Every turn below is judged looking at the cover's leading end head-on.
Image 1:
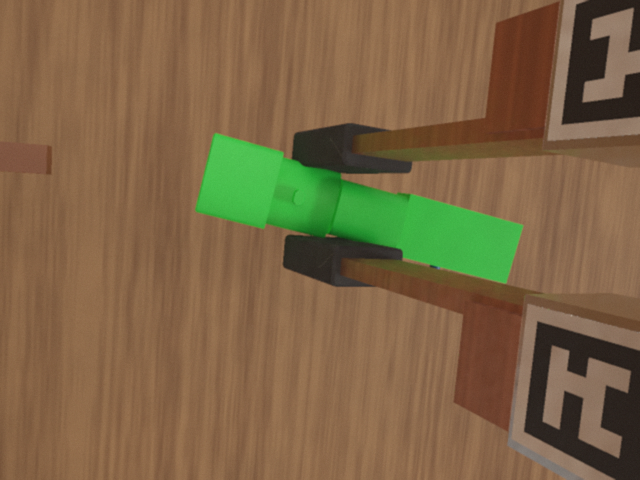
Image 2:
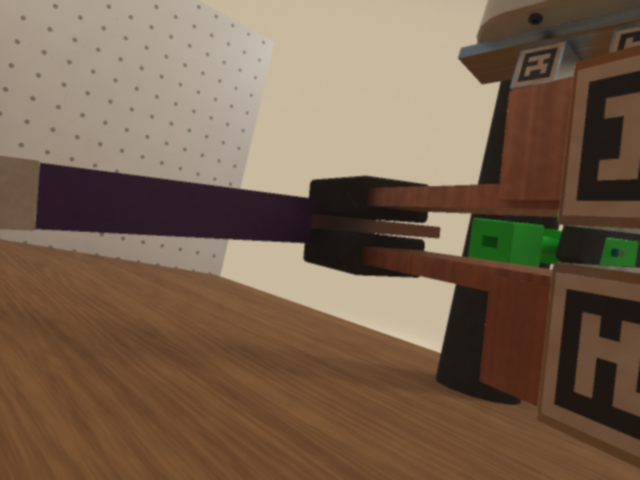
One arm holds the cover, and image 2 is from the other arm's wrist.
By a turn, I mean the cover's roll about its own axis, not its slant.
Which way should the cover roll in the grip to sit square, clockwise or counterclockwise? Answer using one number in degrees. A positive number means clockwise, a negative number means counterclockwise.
-2
